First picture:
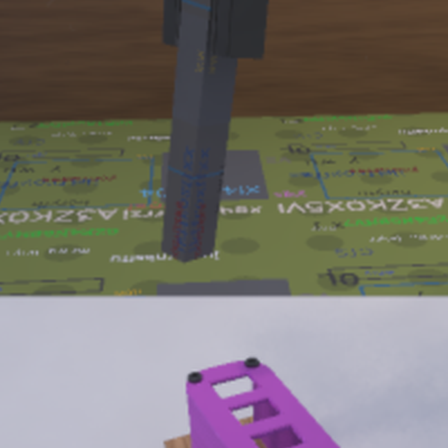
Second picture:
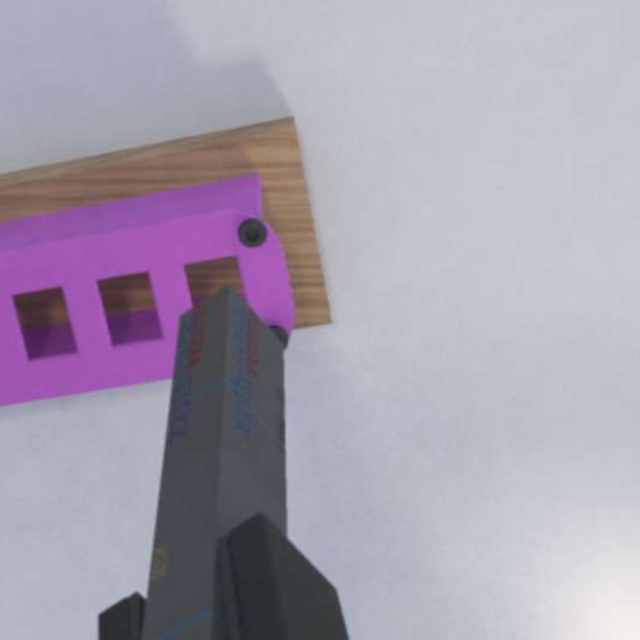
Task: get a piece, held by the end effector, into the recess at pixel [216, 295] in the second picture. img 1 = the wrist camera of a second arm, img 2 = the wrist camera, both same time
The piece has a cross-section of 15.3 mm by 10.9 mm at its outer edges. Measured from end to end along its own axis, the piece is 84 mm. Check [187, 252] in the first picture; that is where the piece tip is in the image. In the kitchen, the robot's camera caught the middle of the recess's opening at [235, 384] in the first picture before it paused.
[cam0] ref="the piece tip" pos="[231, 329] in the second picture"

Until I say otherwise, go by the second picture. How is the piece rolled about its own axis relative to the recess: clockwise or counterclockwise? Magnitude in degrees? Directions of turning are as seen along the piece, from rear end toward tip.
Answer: 26 deg counterclockwise

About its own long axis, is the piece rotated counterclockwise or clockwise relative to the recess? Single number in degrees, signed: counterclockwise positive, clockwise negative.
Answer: 26

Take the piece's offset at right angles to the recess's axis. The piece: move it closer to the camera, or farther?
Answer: Farther

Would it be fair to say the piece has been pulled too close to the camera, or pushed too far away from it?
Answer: pulled

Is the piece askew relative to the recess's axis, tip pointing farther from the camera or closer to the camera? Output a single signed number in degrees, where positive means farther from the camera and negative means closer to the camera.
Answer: -10

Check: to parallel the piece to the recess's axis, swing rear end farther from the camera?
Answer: No
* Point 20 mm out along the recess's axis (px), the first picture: [232, 340]
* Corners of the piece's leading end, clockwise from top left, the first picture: [160, 251], [191, 242], [213, 254], [183, 263]
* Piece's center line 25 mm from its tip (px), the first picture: [195, 182]
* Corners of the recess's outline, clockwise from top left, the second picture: [182, 265], [236, 255], [250, 325], [197, 334]
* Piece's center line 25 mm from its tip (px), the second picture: [227, 414]
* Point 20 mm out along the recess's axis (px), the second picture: [213, 328]
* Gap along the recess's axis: 54.9 mm
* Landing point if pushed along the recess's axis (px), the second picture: [236, 236]
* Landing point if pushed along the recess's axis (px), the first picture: [199, 383]
